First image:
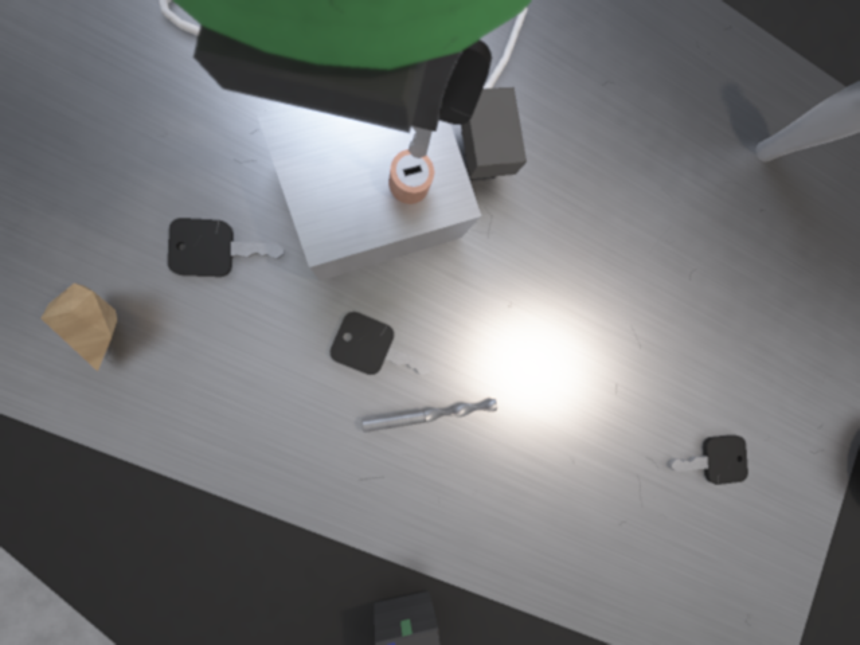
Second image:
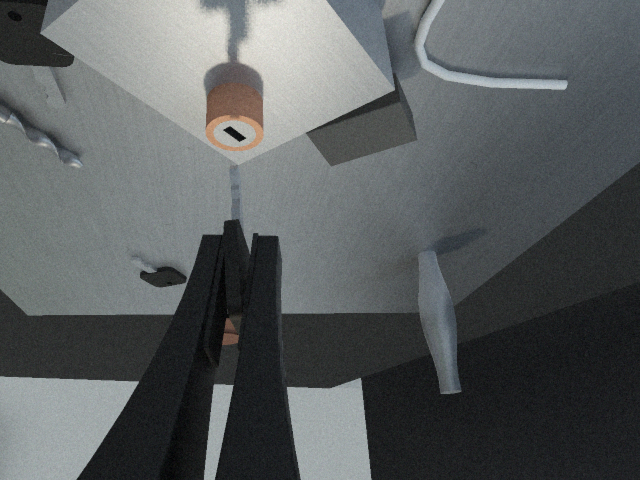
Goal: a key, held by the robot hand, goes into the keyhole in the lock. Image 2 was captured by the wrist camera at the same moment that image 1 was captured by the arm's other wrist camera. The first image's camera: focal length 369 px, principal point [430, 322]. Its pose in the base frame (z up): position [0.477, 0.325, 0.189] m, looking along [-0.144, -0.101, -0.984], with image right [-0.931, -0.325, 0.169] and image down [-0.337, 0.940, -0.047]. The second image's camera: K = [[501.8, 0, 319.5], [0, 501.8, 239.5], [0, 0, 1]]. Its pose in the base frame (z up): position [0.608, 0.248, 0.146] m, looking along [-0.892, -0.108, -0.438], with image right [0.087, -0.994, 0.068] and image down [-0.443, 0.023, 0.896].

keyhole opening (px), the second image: [234, 134]
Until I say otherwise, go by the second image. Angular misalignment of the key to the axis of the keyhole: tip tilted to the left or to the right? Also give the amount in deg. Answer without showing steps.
left, 3 degrees
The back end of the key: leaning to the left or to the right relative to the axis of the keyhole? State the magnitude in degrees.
right, 3 degrees
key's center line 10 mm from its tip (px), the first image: [420, 138]
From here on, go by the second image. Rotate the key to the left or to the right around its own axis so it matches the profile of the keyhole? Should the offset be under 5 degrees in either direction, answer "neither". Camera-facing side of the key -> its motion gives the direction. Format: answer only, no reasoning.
left
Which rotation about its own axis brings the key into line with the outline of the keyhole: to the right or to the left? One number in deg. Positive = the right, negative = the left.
-32
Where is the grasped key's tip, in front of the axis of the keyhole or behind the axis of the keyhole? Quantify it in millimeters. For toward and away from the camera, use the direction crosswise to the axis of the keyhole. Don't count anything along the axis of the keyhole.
in front, 0.1 mm
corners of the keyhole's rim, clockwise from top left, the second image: [222, 129], [230, 125], [246, 138], [239, 141]
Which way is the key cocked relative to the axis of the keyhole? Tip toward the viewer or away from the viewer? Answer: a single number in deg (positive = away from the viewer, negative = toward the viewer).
+3
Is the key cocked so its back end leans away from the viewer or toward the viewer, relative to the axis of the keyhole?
toward
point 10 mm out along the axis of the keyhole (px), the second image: [234, 161]
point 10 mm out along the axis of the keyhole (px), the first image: [416, 158]
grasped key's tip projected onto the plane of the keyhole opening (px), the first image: [412, 170]
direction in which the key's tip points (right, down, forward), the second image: [-0.12, -0.87, 0.47]
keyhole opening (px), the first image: [412, 170]
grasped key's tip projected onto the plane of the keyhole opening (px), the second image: [235, 133]
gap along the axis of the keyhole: 12.3 mm
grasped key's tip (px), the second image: [234, 167]
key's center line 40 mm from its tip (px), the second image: [241, 292]
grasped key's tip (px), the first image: [416, 155]
